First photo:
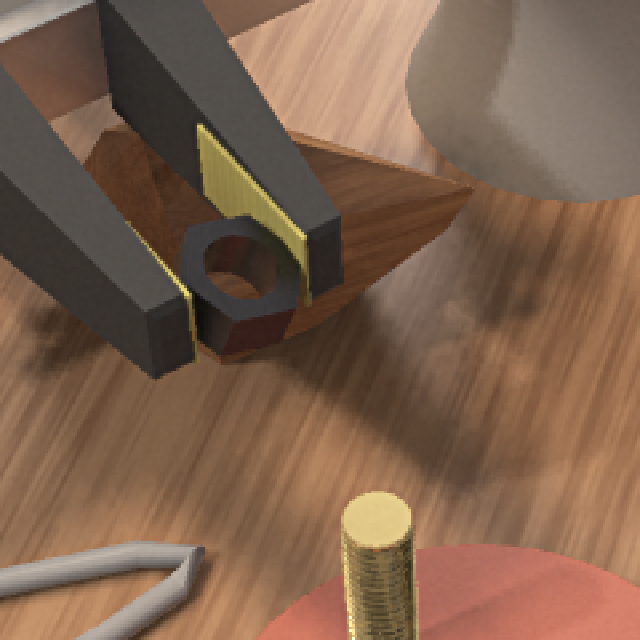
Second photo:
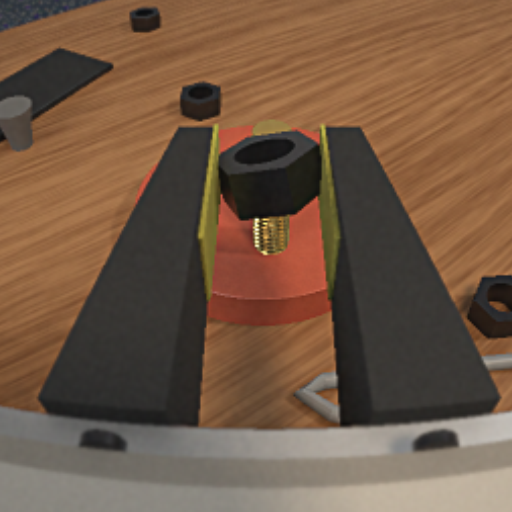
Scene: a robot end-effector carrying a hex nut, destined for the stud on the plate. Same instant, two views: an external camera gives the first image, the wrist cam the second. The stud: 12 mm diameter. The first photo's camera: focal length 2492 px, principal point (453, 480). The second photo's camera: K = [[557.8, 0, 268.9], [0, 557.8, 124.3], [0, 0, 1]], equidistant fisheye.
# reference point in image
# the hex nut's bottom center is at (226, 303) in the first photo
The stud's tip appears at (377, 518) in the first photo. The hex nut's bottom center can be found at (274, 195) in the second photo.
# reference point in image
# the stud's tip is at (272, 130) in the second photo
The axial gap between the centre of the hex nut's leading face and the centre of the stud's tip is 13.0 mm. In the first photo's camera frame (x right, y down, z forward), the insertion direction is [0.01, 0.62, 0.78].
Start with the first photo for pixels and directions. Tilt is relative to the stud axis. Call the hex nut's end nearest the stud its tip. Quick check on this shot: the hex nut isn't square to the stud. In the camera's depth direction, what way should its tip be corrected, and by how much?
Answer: Toward the camera, 7°
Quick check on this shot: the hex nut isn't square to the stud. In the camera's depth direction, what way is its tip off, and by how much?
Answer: Away from the camera, 7°
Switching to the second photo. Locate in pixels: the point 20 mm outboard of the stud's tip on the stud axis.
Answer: (272, 67)
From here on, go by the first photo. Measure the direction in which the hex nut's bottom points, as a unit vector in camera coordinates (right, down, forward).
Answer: [-0.31, 0.52, 0.79]
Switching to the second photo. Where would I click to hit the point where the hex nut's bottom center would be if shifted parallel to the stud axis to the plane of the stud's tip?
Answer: (274, 239)
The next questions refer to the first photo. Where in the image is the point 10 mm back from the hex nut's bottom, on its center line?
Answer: (241, 267)
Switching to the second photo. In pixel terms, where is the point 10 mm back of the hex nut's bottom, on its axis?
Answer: (264, 151)
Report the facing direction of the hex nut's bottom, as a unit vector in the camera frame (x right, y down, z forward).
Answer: [0.21, 0.93, 0.31]
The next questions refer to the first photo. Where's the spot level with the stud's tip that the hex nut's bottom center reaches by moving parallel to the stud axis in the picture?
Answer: (232, 356)
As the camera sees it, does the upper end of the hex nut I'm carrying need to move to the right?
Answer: No
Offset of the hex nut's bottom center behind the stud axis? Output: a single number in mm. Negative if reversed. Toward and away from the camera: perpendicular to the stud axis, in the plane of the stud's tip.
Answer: 37.0
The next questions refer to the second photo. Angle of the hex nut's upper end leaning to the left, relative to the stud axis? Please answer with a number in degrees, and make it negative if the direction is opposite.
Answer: 12
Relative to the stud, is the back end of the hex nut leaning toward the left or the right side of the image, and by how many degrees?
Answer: Toward the left side, 12 degrees
